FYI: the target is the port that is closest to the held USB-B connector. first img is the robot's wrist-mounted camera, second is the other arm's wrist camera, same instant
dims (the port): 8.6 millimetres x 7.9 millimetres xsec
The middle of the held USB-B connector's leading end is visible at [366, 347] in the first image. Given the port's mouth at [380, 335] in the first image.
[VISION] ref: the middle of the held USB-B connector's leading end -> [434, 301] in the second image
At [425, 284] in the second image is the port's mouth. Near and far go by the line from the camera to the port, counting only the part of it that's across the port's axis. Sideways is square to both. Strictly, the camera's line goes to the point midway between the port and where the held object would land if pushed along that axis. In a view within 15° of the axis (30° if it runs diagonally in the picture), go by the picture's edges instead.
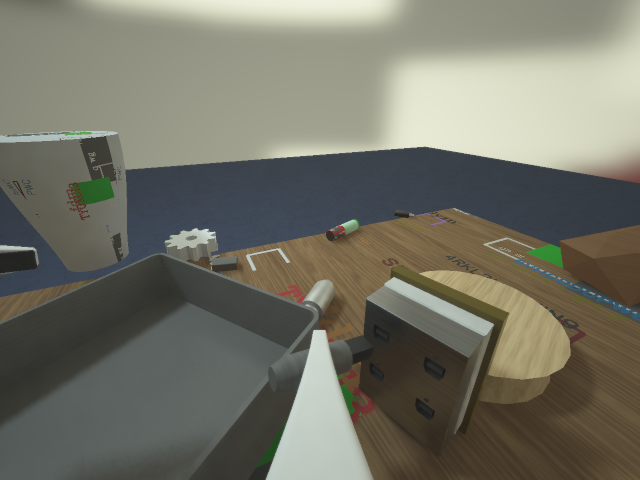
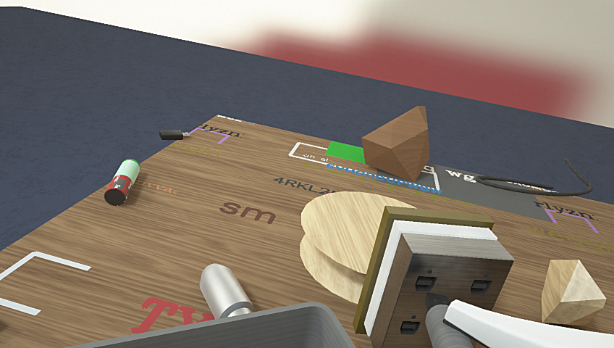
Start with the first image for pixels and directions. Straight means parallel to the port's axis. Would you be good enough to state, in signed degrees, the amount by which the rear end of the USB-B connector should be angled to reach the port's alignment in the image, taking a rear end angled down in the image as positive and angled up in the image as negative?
+17°
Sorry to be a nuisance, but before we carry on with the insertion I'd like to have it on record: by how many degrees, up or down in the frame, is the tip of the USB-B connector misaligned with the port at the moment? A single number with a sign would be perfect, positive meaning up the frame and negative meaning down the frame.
-17°
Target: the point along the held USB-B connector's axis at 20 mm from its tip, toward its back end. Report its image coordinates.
[328, 360]
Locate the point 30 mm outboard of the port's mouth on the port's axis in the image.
[335, 373]
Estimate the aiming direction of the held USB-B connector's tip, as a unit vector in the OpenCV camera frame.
[0.85, -0.04, 0.52]
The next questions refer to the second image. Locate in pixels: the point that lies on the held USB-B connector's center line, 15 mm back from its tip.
[443, 323]
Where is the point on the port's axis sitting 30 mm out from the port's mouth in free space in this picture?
[455, 340]
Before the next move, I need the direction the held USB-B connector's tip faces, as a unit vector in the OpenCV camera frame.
[0.09, -0.23, 0.97]
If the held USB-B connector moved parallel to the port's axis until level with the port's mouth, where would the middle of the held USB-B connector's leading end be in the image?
[425, 284]
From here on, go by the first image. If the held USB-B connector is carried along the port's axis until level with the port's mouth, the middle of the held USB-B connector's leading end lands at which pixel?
[380, 335]
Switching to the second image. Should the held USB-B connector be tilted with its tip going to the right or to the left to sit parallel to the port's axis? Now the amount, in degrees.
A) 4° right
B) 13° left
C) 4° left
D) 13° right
C
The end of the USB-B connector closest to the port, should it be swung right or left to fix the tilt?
It should be swung left.
